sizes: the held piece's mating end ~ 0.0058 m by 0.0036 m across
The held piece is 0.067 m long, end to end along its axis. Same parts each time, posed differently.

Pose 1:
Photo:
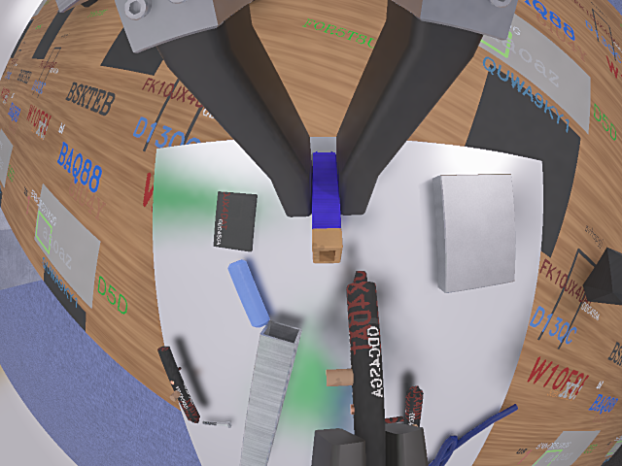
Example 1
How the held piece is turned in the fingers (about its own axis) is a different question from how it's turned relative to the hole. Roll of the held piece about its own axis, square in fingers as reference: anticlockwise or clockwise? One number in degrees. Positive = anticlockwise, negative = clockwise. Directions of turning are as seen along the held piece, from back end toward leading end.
+16
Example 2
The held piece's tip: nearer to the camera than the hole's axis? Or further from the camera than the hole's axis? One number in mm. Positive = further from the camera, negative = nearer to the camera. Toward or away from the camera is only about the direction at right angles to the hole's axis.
+13.9
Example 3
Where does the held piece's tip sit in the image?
[359, 273]
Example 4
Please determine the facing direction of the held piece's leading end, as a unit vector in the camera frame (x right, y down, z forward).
[-0.02, -0.85, 0.52]
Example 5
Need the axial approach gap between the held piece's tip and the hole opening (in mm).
0.2 mm

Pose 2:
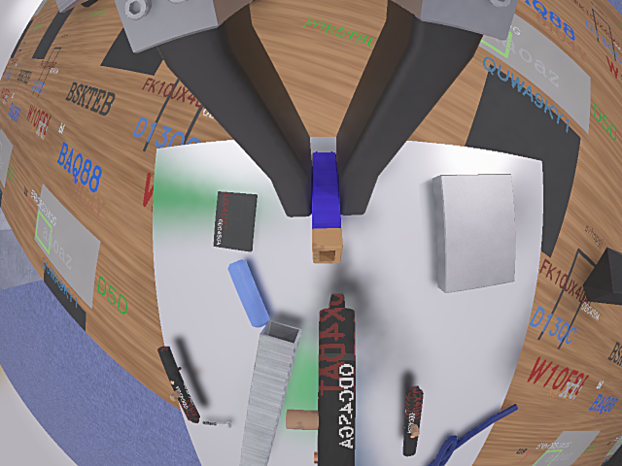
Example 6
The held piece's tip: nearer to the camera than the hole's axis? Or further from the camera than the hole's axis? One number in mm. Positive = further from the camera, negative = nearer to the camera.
+2.4
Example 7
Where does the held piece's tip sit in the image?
[336, 296]
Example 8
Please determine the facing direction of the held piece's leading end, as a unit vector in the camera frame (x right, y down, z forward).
[0.01, -0.83, 0.56]
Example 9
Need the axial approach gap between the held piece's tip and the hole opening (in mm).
10.9 mm

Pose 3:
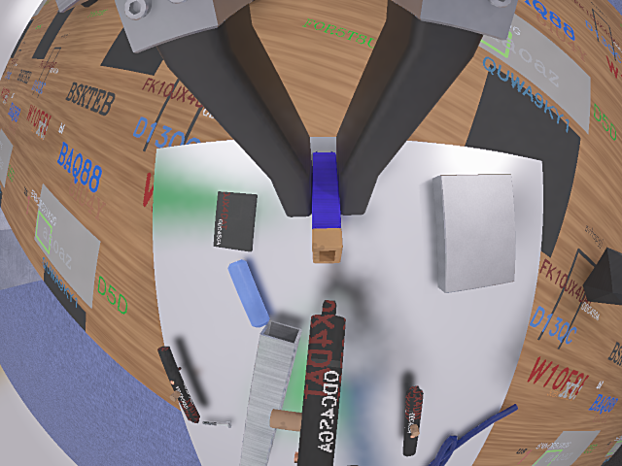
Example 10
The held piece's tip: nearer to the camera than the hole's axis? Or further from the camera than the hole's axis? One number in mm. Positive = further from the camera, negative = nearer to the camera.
+3.9
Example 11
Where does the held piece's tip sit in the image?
[329, 302]
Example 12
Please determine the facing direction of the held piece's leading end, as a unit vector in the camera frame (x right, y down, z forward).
[0.08, -0.83, 0.55]
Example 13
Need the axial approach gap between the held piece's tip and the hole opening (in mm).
12.2 mm
